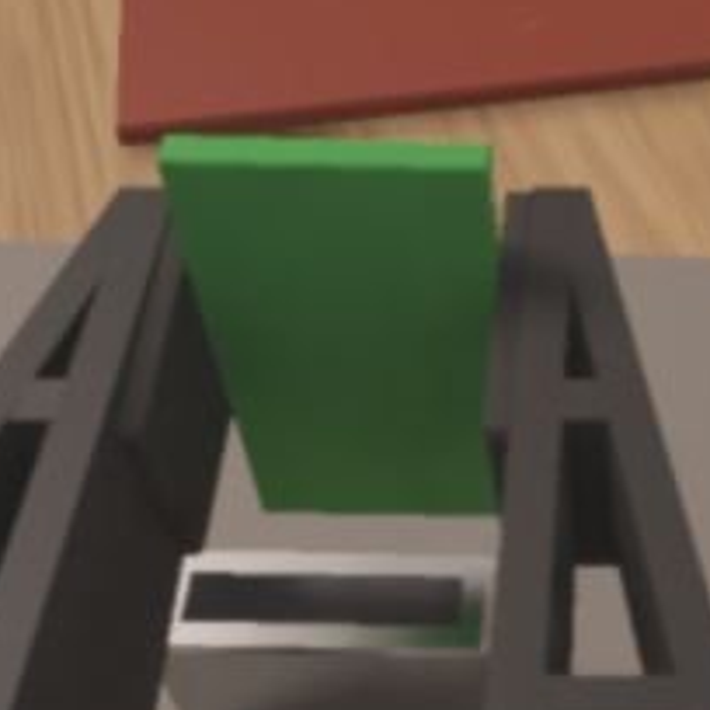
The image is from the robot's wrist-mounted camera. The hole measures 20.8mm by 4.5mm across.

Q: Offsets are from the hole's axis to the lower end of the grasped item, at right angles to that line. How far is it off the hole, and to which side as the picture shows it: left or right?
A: 7 mm to the right

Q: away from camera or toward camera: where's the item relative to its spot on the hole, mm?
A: away from camera, 2 mm

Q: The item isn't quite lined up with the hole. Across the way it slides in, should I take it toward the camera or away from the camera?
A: toward

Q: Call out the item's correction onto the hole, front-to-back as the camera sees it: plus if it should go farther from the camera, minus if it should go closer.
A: -2 mm
